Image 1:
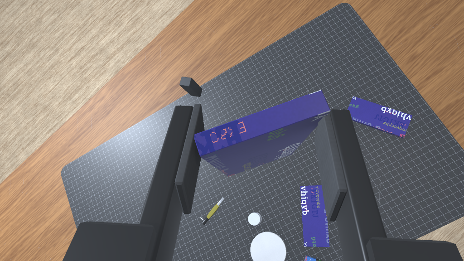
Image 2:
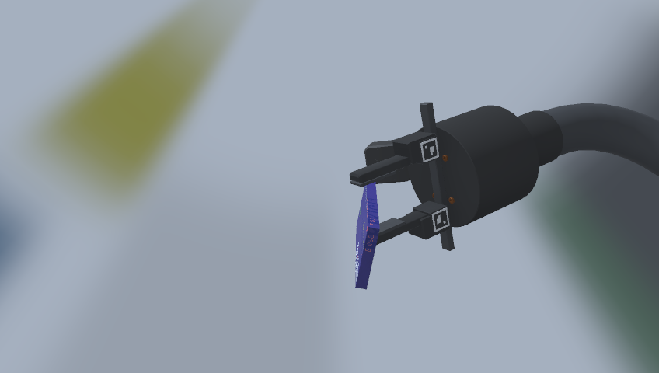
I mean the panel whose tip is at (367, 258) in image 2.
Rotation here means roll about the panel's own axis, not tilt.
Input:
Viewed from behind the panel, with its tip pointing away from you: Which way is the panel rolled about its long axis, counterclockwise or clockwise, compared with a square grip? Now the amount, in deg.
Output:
22° counterclockwise

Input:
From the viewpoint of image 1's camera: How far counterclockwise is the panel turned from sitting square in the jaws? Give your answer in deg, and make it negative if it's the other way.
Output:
22

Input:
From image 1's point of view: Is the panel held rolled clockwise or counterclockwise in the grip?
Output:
counterclockwise

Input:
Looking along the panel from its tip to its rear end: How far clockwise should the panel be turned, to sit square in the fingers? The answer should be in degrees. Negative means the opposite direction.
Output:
-22
